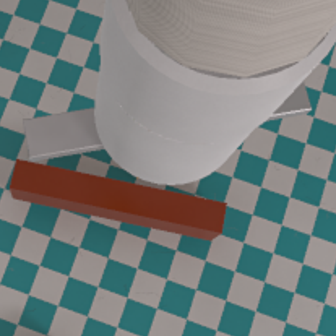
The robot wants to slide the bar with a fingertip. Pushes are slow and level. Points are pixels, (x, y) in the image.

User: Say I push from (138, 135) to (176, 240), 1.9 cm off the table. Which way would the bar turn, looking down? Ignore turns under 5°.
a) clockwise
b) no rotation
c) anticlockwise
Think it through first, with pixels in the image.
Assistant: In the image, it goes mostly down.
The center of mass is at (116, 200).
The push's line passes right of the center of mass.
Pushing down, right of the center of mass, turns it clockwise.
Answer: a
